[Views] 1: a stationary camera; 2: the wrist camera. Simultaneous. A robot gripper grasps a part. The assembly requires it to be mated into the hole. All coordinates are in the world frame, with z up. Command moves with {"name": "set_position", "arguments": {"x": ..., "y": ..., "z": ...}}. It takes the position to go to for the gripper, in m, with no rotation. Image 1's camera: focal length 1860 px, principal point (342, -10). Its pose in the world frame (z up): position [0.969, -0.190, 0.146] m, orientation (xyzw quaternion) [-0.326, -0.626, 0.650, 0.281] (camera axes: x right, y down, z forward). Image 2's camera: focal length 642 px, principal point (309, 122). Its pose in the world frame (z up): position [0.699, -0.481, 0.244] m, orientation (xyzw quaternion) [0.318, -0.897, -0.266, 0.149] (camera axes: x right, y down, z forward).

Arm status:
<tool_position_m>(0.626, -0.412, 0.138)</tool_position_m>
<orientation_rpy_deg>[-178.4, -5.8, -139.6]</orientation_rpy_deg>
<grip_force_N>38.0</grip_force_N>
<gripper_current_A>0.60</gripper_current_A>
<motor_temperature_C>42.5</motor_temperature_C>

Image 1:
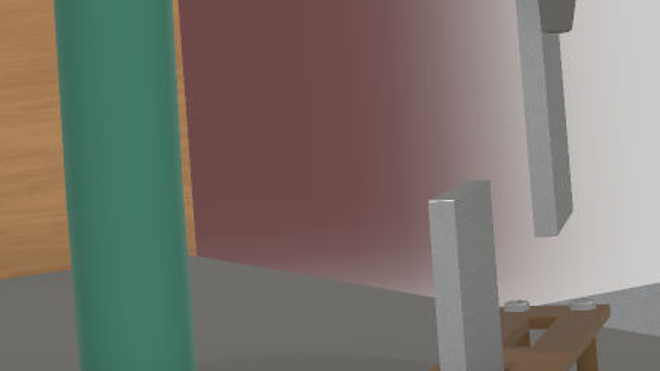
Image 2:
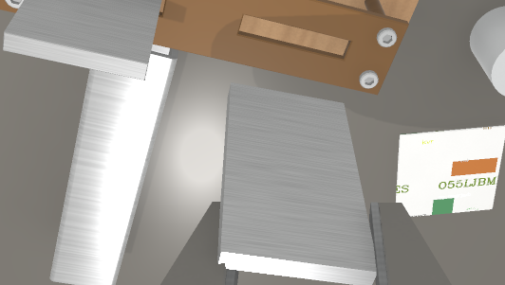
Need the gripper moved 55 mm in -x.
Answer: {"name": "set_position", "arguments": {"x": 0.571, "y": -0.412, "z": 0.138}}
